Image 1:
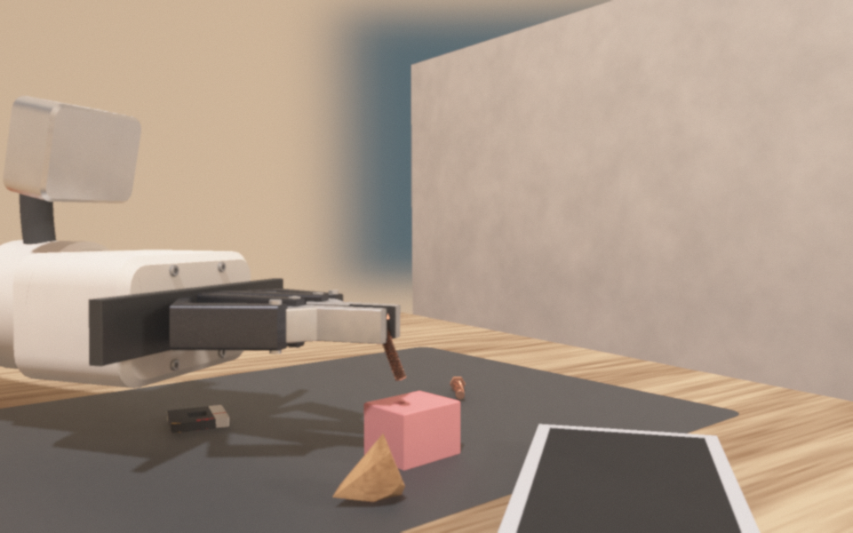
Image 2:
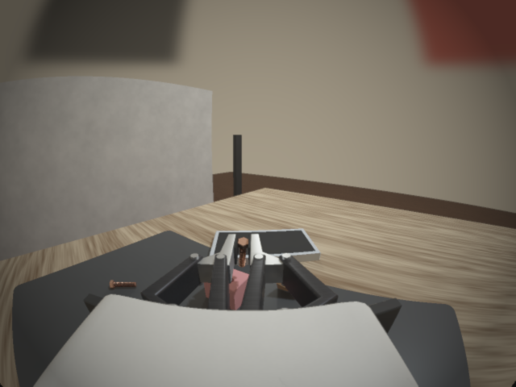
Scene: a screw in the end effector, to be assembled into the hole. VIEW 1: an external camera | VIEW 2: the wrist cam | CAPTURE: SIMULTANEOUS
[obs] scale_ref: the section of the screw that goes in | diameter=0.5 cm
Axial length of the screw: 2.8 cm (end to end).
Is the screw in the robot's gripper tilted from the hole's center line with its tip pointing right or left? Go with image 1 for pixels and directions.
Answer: right
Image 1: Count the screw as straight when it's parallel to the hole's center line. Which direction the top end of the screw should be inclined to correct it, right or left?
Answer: It should be inclined to the right.
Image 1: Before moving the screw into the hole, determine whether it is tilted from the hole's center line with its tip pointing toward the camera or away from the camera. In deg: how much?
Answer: toward, 3°
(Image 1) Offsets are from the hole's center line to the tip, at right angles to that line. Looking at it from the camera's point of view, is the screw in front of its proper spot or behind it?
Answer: front
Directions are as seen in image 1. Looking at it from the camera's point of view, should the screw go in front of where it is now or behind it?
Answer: behind
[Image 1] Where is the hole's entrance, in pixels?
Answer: (398, 402)
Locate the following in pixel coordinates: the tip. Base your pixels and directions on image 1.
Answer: (400, 378)
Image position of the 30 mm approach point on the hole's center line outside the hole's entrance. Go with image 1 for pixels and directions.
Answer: (398, 331)
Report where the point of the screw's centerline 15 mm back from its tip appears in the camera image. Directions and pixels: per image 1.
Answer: (387, 343)
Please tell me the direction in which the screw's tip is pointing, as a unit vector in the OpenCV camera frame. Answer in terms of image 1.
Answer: [0.35, 0.94, 0.03]
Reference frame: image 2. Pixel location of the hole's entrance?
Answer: (230, 280)
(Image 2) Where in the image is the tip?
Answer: (241, 265)
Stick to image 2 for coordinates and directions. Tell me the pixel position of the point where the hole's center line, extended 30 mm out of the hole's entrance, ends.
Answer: (228, 248)
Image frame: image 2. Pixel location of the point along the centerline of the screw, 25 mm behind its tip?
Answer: (243, 244)
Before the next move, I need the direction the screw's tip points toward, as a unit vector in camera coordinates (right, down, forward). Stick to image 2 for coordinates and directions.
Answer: [-0.09, 0.84, 0.53]
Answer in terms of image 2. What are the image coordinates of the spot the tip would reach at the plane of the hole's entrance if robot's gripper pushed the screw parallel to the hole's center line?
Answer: (242, 277)
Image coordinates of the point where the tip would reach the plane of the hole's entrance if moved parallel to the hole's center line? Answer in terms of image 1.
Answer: (401, 409)
